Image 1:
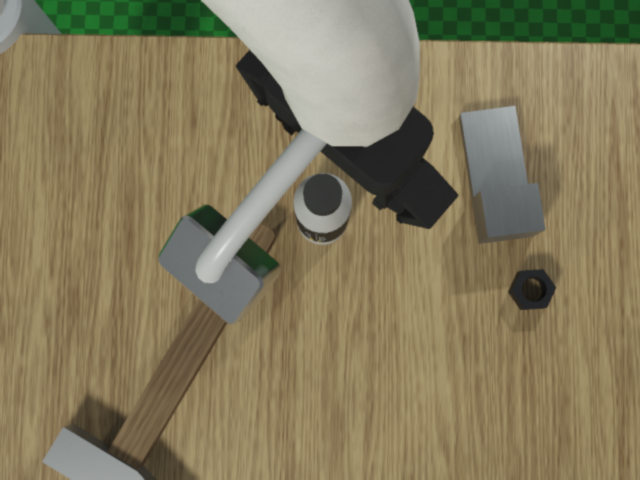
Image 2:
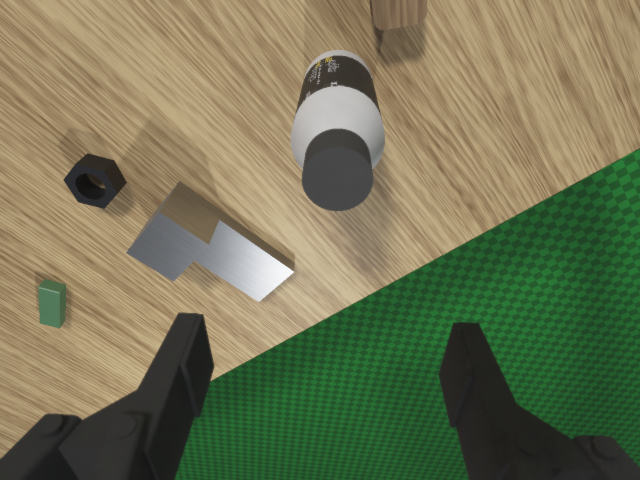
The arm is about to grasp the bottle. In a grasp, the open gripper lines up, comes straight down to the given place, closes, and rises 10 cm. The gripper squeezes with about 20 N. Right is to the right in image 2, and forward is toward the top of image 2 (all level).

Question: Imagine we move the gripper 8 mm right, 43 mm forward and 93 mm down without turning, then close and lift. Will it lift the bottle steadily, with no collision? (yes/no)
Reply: no
